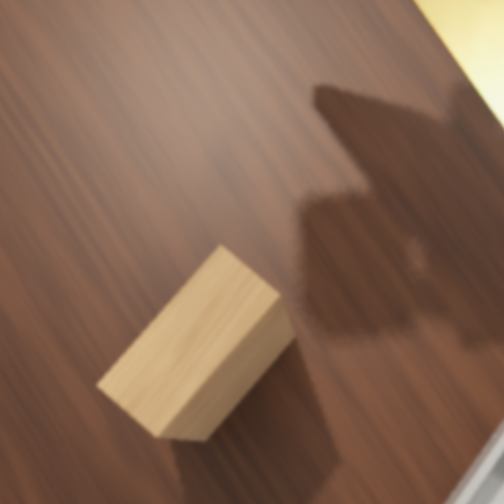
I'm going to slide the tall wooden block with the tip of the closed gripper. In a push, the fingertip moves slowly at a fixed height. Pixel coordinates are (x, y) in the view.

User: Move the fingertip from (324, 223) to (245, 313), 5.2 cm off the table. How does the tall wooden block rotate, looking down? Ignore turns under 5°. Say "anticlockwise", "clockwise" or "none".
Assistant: none
